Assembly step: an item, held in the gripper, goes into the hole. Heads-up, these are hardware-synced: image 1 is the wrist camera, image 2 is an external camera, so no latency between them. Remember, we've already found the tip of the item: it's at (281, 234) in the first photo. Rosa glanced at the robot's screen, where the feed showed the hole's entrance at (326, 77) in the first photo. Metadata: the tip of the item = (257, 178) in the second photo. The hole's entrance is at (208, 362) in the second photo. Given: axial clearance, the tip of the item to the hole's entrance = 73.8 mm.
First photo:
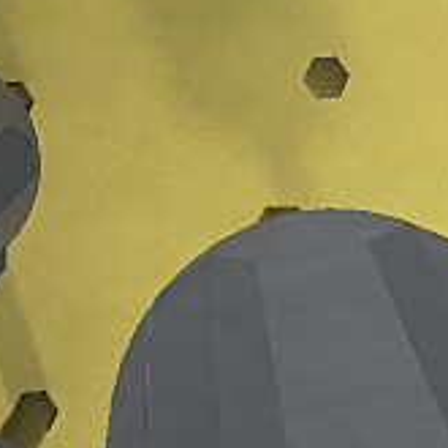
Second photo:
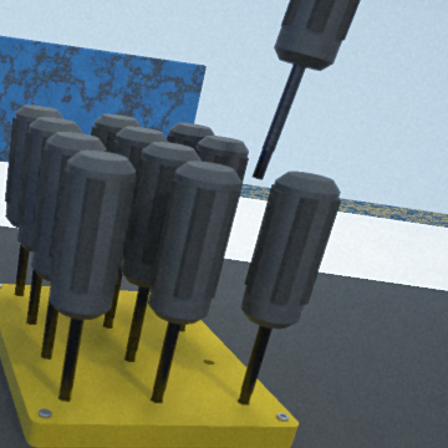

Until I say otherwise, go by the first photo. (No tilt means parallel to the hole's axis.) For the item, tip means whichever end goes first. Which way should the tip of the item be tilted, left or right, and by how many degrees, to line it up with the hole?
Right, 7 degrees
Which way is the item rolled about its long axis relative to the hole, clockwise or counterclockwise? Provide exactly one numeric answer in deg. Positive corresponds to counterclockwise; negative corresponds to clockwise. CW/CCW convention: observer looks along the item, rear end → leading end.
-4
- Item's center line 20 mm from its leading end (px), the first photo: (300, 310)
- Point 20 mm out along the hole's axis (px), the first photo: (317, 107)
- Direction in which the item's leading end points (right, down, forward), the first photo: [-0.12, 0.01, 0.99]
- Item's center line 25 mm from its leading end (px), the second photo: (284, 105)
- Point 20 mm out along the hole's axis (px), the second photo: (220, 317)
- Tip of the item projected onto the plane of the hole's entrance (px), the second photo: (209, 362)
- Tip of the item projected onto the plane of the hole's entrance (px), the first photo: (326, 78)
